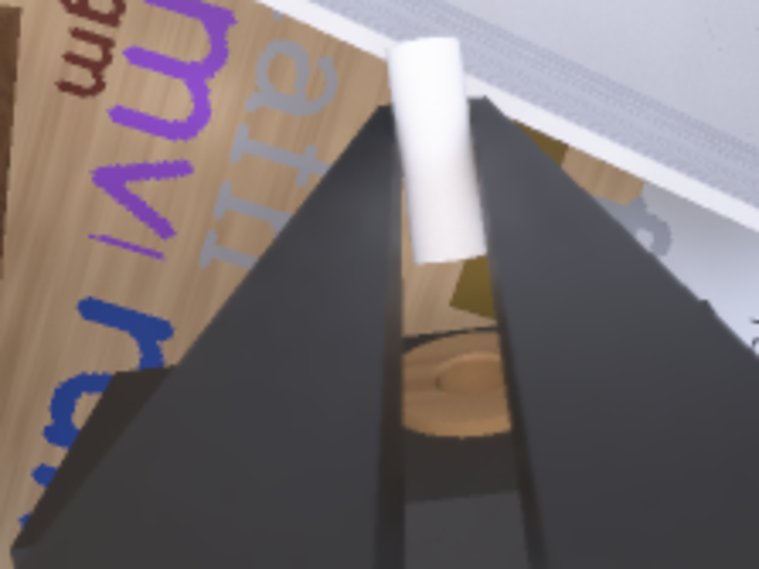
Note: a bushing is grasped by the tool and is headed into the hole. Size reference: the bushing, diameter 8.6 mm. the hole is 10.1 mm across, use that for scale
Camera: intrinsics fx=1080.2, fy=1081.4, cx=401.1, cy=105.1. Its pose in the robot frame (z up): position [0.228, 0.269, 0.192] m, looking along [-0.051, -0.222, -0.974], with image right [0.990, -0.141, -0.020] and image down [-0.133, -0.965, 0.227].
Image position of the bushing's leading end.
(451, 257)
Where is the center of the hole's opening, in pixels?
(473, 373)
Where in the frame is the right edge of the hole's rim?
(512, 368)
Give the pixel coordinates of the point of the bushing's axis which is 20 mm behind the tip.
(427, 83)
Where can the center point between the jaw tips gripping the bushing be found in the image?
(434, 121)
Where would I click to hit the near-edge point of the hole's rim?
(476, 391)
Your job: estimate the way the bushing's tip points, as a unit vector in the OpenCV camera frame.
[0.13, 0.99, -0.06]
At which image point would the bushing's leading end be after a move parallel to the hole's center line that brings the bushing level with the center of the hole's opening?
(475, 426)
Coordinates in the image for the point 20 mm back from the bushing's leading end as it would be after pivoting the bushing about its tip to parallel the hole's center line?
(427, 86)
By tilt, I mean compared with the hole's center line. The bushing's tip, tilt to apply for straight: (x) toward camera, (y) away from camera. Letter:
y
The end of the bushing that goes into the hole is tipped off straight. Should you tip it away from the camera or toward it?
away
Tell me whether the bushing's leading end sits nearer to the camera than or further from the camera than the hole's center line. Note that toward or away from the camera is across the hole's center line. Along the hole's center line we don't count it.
nearer
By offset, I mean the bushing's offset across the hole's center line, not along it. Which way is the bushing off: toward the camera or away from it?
Toward the camera, 13.4 mm.
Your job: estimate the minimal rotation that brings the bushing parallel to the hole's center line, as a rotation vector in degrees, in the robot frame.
[17, 0, 0]
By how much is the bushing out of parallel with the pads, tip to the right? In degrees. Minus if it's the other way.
3
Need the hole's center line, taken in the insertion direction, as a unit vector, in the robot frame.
[0.00, -1.00, 0.00]
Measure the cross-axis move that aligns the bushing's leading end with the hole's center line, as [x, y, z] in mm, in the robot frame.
[0.5, 0.0, -13.4]
